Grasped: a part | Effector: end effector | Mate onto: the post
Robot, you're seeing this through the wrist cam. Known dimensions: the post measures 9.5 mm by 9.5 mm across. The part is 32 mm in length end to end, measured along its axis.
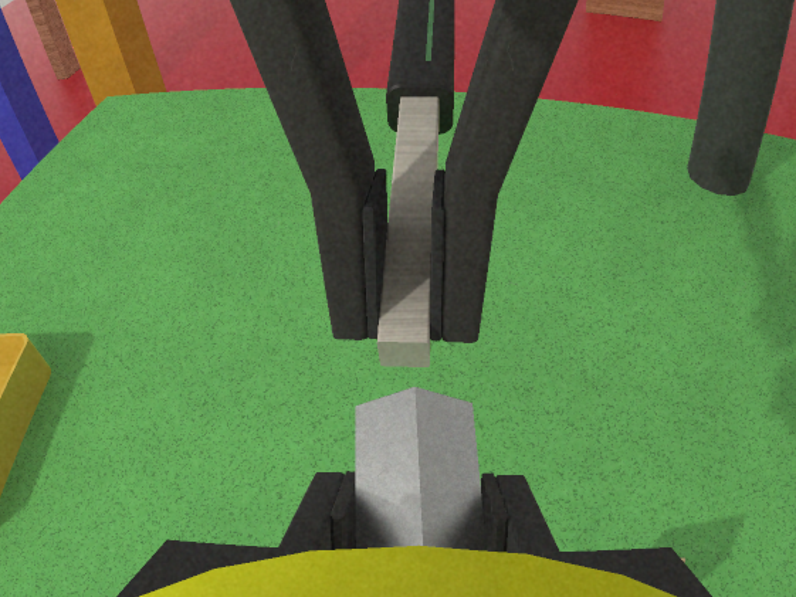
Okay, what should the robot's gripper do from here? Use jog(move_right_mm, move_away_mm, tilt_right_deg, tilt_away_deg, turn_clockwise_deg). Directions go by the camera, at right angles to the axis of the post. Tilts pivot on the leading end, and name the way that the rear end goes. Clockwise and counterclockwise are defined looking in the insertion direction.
jog(-2.4, 1.0, -5, 6, -3)
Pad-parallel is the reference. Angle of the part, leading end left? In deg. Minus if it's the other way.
3
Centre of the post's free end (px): [404, 354]
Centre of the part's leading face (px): [413, 419]
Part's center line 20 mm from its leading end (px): [418, 527]
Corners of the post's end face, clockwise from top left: [376, 341], [429, 342], [429, 367], [380, 366]
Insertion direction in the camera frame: [0.04, -0.89, 0.46]
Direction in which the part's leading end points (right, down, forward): [-0.05, -0.84, 0.55]
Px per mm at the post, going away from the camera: 2.6
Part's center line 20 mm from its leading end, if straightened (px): [407, 530]
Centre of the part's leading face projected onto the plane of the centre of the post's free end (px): [416, 353]
